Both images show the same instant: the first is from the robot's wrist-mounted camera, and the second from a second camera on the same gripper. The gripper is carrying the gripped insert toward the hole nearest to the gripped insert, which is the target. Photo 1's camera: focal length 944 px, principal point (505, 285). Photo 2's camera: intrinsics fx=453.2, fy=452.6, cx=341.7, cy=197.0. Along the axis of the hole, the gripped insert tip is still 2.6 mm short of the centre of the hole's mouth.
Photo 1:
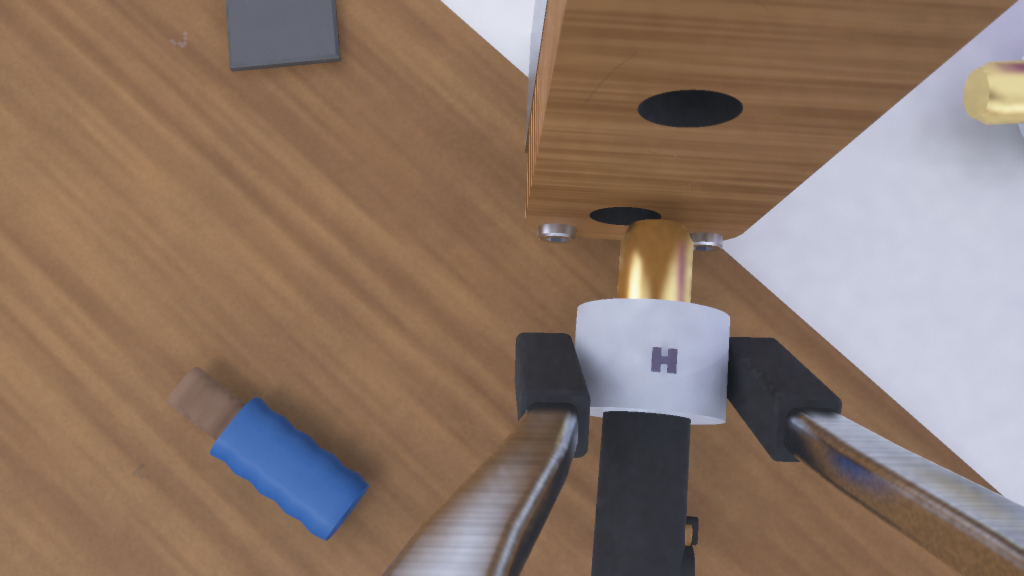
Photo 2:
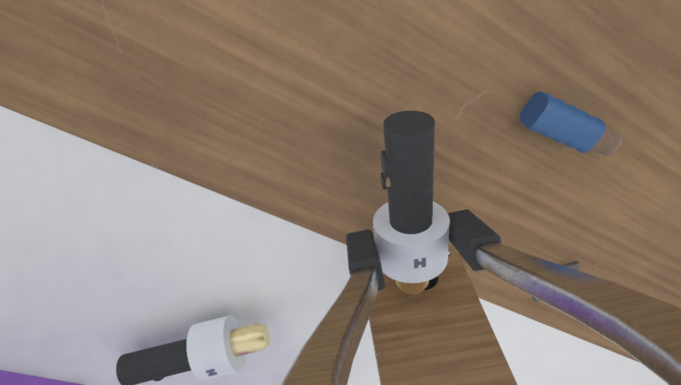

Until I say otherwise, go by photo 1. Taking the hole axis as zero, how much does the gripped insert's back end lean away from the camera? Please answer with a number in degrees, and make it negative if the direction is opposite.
-2

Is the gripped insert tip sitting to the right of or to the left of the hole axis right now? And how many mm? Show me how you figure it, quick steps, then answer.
Tip at (657, 227), hole at (625, 216)
Gap along the axis ≈ 2.6 mm
Pushed straight in, it lands at (658, 210)
Its miss has a component of 32.9 px to the right
Scale that way ≈ 6.71 px/mm
Offset = 32.9 / 6.71 = 4.9 mm
Answer: 4.9 mm right

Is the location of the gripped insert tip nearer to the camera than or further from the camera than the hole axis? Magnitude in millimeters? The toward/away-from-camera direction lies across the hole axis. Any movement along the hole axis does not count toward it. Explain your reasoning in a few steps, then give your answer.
Photo 1: tip at (657, 227), hole at (625, 216)
Photo 2: tip at (412, 284), hole at (421, 278)
Let g be the gap along the axis, d the offset away from photo 1's camera, and s the offset to the right in photo 1
s ≈ 4.9 mm
In photo 1 it looks 1.5 mm out along the axis: 0.97 g + 0.25 d = 1.5
In photo 2 it looks -2.1 mm out along the axis: 0.69 g + 0.68 d - 0.25 s = -2.1
Solving: g = 2.5 mm, d = -3.9 mm
Answer: 3.9 mm nearer

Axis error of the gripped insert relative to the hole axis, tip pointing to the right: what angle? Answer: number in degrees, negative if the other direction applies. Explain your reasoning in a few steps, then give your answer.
Tip at (657, 227)
30 mm back along its center line: (645, 431)
If it were straight, that would be at (652, 432)
The difference has a component of 6.8 px to the left
At about 7.15 px/mm, that's 6.8 / 7.15 = 1.0 mm
Its back end leans asin(1.0 / 30) = 2° that way, so its tip points to the right
Answer: 2
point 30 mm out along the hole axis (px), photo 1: (618, 413)
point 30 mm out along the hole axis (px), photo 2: (417, 208)
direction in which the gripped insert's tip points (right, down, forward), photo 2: [0.11, 0.79, 0.60]
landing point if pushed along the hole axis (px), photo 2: (412, 290)

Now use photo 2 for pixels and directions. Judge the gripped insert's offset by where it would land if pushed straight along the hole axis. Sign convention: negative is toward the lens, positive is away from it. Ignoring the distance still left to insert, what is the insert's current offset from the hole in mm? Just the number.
-5.3

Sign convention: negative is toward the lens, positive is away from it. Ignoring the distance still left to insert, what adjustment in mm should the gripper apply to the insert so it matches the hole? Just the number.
5.3
